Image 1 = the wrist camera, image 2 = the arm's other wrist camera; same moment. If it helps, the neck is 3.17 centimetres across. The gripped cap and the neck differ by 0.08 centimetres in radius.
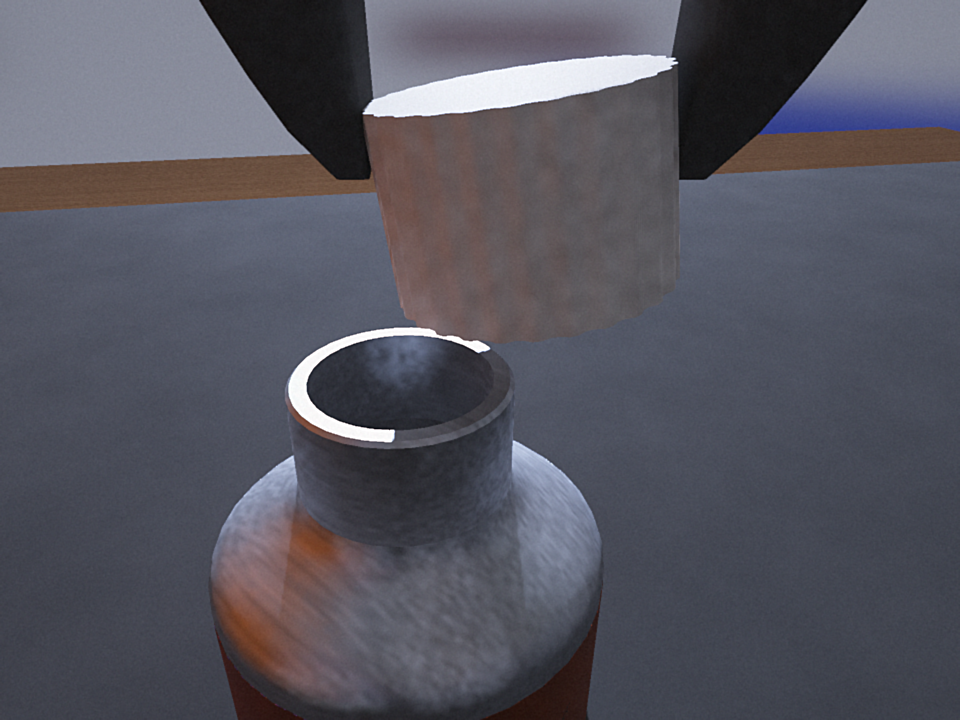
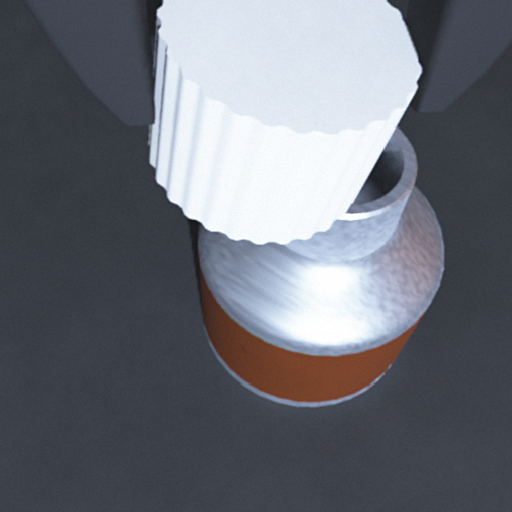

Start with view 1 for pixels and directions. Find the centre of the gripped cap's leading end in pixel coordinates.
[536, 279]
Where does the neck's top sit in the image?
[401, 376]
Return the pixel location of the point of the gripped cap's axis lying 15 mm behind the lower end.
[524, 174]
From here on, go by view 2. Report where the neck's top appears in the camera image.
[341, 155]
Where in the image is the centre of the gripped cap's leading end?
[256, 153]
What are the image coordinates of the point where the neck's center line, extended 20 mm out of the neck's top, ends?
[359, 79]
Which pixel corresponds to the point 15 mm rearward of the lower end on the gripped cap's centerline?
[274, 91]
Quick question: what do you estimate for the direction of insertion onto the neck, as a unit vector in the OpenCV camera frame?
[-0.02, 0.51, 0.86]
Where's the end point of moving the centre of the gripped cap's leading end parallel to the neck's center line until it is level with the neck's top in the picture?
[253, 191]
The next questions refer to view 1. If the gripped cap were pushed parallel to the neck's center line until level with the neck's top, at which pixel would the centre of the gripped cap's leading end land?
[532, 348]
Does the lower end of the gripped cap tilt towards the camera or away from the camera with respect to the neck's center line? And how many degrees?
1.4° towards
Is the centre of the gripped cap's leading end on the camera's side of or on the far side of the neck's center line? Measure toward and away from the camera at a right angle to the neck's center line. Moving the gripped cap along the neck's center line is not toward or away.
far side
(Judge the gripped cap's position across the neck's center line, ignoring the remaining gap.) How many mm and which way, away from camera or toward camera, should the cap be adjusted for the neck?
8.3 mm toward the camera.
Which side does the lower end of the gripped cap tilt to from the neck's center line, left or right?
right
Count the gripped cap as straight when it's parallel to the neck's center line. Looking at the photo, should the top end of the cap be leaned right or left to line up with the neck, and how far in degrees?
Right, 8.5°
